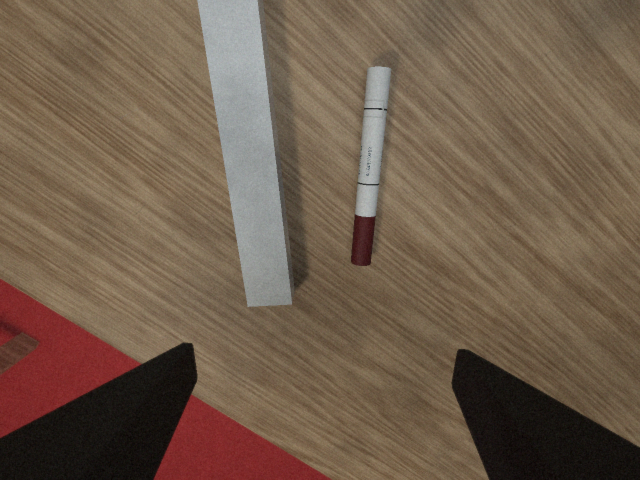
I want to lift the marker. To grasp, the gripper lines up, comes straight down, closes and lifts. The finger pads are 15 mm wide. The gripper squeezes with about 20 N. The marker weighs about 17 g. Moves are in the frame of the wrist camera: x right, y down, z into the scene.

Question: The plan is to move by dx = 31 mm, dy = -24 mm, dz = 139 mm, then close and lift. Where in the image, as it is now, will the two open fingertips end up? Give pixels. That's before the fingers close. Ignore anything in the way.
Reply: (305, 261) and (417, 263)

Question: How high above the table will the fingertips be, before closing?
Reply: 19 mm

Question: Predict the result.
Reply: The fingers miss it, and close on air.

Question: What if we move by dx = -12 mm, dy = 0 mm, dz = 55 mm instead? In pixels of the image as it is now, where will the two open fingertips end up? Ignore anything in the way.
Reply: (214, 319) and (385, 323)

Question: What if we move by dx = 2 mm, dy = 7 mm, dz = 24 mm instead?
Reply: (224, 355) and (435, 360)
